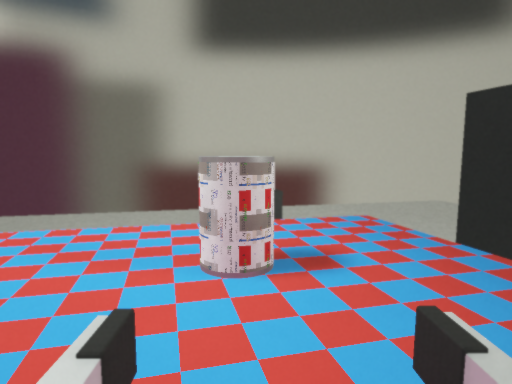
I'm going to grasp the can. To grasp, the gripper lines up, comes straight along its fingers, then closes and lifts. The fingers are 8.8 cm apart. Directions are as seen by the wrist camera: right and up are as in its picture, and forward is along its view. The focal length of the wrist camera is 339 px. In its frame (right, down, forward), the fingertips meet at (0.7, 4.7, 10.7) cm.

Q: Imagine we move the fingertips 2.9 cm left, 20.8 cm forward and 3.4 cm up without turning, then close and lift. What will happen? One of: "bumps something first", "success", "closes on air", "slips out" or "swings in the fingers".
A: slips out
